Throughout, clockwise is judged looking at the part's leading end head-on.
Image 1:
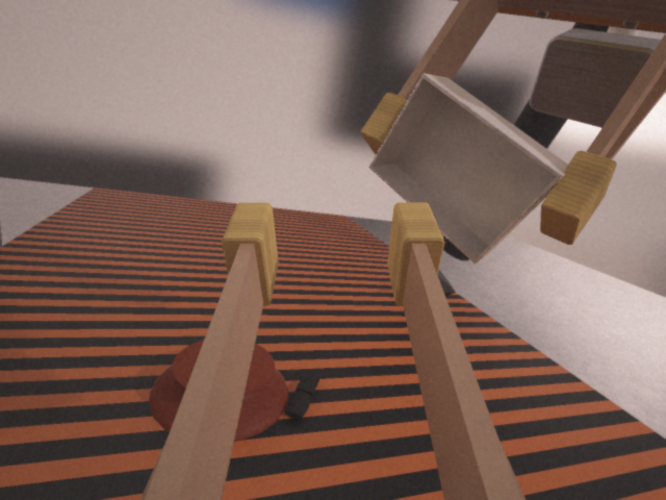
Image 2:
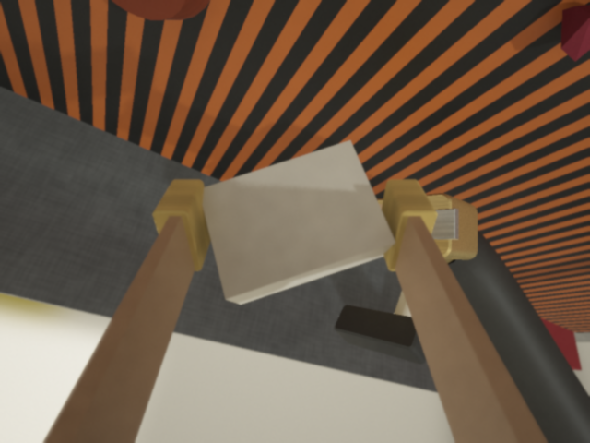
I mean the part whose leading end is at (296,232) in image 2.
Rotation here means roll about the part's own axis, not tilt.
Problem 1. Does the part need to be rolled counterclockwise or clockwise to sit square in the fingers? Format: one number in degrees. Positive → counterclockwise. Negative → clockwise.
18

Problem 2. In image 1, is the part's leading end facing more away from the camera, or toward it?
toward

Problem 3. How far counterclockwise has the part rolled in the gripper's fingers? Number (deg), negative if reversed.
-18
